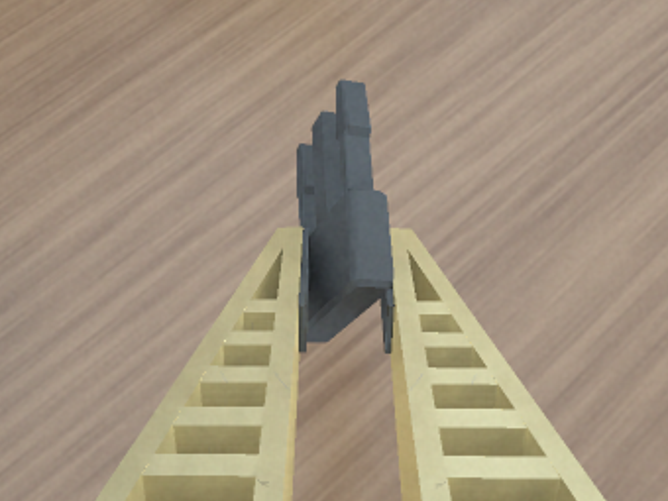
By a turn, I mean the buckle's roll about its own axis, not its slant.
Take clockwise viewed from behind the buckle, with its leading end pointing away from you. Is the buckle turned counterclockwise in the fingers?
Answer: No
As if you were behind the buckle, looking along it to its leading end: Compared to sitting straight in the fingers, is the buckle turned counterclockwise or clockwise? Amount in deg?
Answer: 20° clockwise
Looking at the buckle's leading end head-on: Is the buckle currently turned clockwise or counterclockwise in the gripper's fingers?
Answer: Counterclockwise
